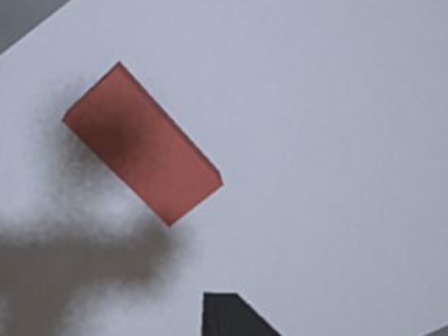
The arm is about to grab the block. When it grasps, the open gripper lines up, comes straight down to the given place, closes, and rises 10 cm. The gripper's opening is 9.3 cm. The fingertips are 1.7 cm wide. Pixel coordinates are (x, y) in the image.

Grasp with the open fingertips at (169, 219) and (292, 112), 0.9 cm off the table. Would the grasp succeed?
No.
